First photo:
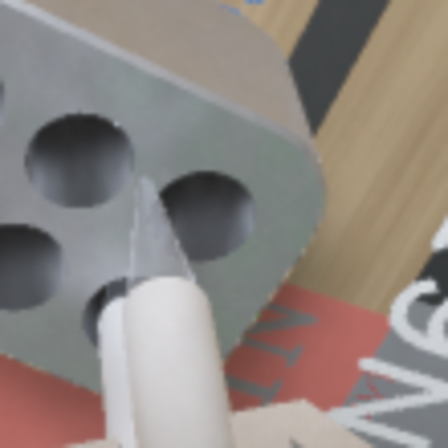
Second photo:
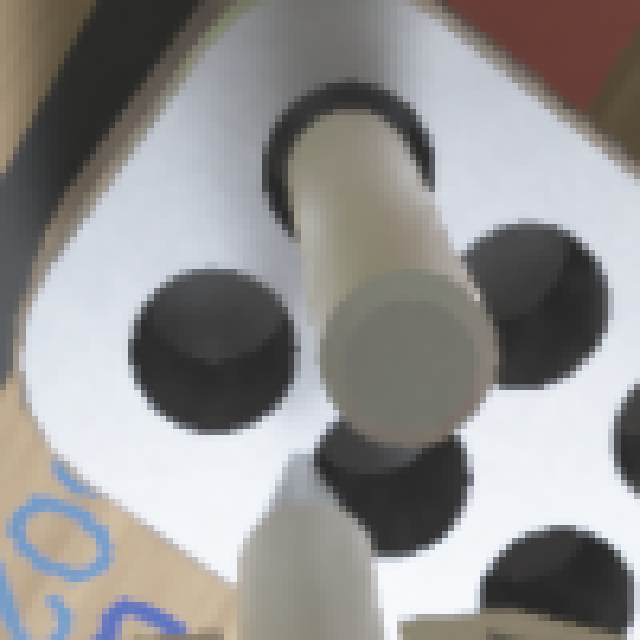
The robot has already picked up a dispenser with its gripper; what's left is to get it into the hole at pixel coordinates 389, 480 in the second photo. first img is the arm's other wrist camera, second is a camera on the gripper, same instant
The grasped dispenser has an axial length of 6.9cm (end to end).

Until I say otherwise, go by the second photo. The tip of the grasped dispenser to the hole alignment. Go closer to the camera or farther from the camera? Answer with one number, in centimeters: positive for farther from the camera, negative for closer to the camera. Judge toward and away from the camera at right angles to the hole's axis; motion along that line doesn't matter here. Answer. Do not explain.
0.30
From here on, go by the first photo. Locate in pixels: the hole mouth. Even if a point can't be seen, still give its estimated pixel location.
(80, 161)
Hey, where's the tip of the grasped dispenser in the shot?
(144, 182)
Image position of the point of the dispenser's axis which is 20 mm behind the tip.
(164, 305)
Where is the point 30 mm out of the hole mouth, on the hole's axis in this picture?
(93, 354)
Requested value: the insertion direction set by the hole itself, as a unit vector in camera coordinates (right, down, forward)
[-0.04, -0.54, 0.84]
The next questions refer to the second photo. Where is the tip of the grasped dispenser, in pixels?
(297, 460)
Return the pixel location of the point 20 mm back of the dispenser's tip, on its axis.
(305, 561)
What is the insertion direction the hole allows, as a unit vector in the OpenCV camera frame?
[-0.04, -0.38, 0.92]
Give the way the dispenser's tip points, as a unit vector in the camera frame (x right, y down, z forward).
[-0.03, -0.38, 0.92]
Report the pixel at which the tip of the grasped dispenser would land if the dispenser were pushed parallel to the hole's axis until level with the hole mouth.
(296, 450)
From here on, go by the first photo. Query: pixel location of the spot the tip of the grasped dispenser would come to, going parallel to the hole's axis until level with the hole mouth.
(143, 170)
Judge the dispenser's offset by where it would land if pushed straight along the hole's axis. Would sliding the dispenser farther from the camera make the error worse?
Yes
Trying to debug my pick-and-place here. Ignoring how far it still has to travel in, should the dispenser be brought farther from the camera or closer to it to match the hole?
Closer
